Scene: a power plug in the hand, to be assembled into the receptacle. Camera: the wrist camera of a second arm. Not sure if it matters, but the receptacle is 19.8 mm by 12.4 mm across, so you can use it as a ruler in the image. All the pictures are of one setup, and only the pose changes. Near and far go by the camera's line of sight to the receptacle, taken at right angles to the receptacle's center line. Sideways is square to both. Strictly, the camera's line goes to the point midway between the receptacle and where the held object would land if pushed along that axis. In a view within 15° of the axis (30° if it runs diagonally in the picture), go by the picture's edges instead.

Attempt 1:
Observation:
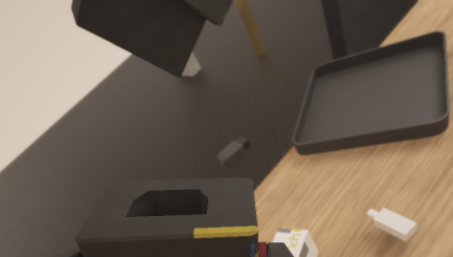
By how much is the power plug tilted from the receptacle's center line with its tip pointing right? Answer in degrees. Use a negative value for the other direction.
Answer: -32
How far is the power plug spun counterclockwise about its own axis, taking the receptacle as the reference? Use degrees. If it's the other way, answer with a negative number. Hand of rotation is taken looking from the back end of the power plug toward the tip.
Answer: +25
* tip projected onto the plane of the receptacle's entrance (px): (163, 191)

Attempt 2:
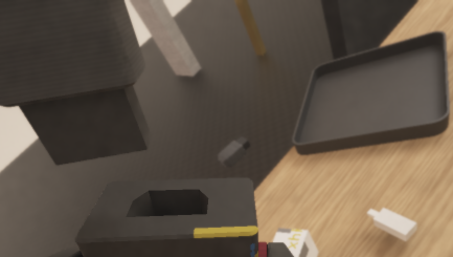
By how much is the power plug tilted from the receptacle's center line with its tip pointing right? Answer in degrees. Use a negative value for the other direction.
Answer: +7
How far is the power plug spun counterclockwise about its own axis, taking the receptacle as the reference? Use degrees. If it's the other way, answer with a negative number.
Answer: +4
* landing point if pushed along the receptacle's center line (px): (128, 203)

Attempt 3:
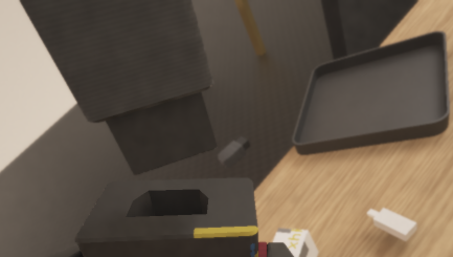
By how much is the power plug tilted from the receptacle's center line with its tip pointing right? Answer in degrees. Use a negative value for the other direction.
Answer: +11
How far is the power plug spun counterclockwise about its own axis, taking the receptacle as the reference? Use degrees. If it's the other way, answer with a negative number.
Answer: +16
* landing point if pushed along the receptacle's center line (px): (182, 199)

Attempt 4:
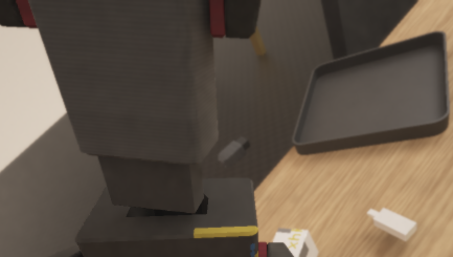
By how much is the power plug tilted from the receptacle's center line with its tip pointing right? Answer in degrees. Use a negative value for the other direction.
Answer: -3
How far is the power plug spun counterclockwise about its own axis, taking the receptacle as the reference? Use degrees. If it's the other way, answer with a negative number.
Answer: -12
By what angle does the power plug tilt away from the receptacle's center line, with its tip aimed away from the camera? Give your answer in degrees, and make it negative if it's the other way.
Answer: -2
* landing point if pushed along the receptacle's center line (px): (167, 211)

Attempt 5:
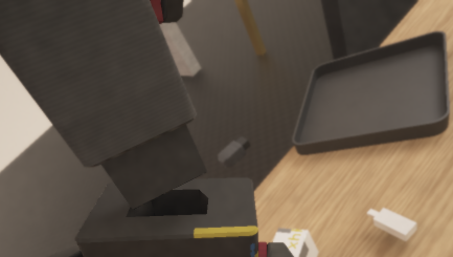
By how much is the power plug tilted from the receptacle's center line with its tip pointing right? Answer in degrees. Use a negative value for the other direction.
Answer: +16
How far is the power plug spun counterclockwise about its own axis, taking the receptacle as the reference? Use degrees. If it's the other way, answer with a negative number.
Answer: +23
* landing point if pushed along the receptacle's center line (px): (170, 201)
